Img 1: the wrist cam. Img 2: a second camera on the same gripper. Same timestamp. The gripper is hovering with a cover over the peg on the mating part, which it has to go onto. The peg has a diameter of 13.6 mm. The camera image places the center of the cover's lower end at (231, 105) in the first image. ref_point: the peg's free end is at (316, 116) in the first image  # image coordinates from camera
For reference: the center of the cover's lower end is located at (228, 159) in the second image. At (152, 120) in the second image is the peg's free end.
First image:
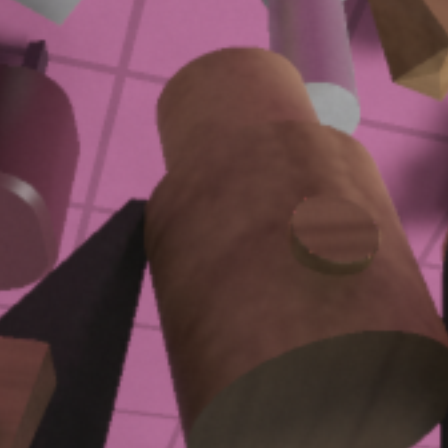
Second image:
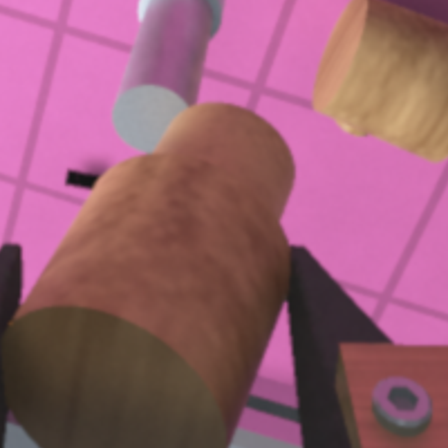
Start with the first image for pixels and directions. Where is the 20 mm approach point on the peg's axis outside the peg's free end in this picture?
(326, 213)
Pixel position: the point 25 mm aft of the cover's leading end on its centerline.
(270, 233)
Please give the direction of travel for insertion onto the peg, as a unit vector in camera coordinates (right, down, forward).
[-0.05, -0.62, 0.79]
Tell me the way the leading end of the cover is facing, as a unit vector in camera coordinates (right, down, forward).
[-0.26, -0.61, 0.75]
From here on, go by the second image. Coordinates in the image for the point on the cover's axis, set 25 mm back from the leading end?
(178, 262)
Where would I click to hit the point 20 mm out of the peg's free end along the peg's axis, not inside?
(131, 198)
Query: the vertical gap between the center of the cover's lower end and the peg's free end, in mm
3
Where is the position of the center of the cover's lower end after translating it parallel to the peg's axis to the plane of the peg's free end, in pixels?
(230, 149)
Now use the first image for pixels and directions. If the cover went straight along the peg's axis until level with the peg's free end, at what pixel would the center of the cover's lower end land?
(231, 93)
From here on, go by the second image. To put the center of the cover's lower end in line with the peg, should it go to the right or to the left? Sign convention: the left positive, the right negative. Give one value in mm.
14
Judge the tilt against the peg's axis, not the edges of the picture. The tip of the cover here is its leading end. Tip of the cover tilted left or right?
Right
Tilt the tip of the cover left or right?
Left
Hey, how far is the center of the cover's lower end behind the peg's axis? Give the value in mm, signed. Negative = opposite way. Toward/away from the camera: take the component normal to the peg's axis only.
3
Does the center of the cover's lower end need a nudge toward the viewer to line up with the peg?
Yes
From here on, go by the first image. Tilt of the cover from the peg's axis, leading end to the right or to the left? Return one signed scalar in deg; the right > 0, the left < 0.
-12
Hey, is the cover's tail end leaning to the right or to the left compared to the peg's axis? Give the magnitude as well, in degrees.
12° right
